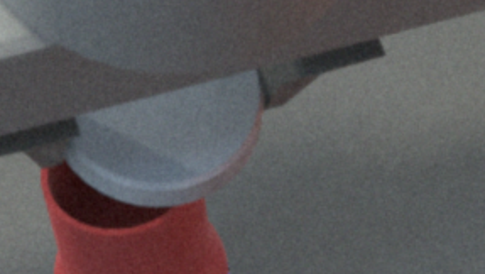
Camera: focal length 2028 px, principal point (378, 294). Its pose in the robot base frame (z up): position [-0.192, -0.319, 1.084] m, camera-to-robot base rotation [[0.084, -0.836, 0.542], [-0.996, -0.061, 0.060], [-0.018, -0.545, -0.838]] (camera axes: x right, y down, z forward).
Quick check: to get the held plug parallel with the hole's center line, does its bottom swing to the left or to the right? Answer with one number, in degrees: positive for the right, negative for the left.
5
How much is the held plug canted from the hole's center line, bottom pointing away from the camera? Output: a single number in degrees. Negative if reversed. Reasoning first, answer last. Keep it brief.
If it were straight, the held plug would be seen about 38° from end-on
It's seen about 26° from end-on
Its top leans 38 - 26 = 12° nearer to the camera, so its bottom points further from the camera
=> 12
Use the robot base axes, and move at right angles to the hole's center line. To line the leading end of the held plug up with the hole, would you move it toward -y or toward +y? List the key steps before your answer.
Move to the right ≈ -7.8 mm, along [0.30, -0.95, 0.00]
Move further from the camera ≈ -0.6 mm, along [0.95, 0.30, 0.00]
y: -7.8 × -0.95 + -0.6 × 0.3 = 7.2 mm
=> +y
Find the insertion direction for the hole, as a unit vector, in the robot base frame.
[0.00, 0.00, -1.00]
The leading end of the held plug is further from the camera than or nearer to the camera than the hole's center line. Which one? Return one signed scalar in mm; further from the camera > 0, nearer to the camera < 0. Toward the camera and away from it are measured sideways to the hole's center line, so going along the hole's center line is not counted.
0.6
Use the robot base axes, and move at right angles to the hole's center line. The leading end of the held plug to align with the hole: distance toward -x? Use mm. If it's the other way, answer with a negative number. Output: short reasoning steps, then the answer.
Move to the right ≈ -7.8 mm, along [0.30, -0.95, 0.00]
Move further from the camera ≈ -0.6 mm, along [0.95, 0.30, 0.00]
x: -7.8 × 0.3 + -0.6 × 0.95 = -2.9 mm
=> 2.9
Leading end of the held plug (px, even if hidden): (155, 148)
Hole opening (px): (119, 169)
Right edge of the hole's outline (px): (191, 156)
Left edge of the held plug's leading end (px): (94, 157)
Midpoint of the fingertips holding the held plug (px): (159, 124)
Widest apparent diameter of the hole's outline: 146 px
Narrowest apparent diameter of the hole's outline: 115 px
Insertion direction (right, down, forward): [0.02, 0.55, 0.84]
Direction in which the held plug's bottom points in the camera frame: [-0.12, 0.37, 0.92]
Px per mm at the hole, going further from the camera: 4.0
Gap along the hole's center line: 3.9 mm
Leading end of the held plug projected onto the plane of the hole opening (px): (157, 160)
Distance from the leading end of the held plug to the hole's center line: 7.8 mm
